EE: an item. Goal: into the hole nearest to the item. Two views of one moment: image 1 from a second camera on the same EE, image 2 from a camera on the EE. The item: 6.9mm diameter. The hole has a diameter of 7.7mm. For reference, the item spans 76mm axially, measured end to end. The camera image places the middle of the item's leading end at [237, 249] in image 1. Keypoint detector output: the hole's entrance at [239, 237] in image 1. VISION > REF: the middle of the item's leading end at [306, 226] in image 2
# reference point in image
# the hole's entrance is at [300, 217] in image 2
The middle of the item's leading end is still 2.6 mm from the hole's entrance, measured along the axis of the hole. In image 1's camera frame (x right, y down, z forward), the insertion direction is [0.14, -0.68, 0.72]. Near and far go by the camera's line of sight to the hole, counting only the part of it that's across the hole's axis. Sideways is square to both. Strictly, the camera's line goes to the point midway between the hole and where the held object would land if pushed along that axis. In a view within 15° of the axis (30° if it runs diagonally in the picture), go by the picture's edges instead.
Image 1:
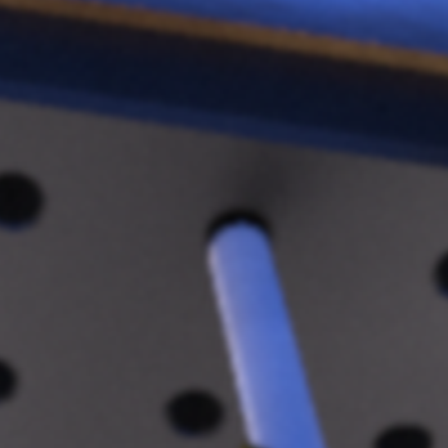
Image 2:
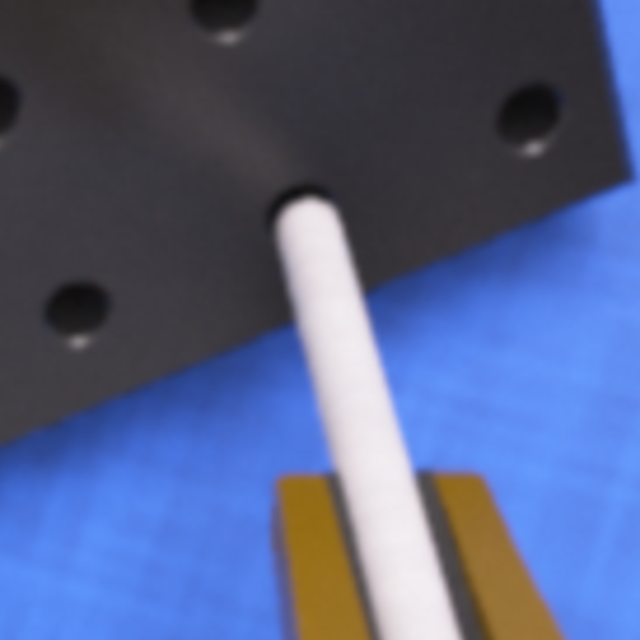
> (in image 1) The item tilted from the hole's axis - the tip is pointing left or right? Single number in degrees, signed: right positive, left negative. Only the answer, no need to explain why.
-8.6
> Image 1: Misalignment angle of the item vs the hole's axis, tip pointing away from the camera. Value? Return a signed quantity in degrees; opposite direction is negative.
0.5
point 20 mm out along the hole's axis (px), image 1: [236, 332]
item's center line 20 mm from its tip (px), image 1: [262, 344]
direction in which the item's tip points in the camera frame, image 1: [-0.01, -0.67, 0.75]
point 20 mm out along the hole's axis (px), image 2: [349, 298]
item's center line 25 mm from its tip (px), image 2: [339, 350]
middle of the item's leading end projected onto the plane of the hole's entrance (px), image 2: [300, 216]
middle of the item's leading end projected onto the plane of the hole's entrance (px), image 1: [238, 238]
